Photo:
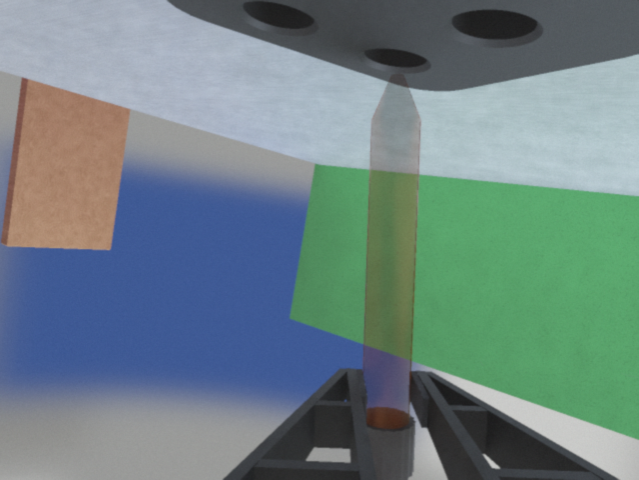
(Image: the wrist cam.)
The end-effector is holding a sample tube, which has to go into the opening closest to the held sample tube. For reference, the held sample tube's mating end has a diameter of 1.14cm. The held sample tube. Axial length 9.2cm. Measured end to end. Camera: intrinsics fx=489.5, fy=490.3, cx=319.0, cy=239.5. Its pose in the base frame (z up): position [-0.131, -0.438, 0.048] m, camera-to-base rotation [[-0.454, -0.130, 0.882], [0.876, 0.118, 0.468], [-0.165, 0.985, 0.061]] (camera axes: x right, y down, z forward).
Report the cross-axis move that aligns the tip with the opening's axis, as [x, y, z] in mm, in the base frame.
[0.4, -1.2, 0.0]
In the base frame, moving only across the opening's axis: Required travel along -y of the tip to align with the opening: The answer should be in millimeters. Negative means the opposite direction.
1
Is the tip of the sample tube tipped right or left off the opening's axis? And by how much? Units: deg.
left, 8°
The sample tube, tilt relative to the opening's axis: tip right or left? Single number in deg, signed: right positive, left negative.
-8
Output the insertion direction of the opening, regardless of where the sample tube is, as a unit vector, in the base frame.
[0.00, 0.00, -1.00]
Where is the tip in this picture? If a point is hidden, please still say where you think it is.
(397, 75)
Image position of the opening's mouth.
(394, 61)
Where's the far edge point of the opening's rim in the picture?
(393, 71)
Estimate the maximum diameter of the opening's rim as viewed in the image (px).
63 px
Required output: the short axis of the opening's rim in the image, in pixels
20 px
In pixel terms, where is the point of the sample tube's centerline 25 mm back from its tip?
(393, 185)
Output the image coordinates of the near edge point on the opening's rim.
(396, 51)
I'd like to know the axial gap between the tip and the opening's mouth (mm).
3 mm
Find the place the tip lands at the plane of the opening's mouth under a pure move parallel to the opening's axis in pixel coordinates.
(399, 63)
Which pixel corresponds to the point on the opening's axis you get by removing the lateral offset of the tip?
(392, 74)
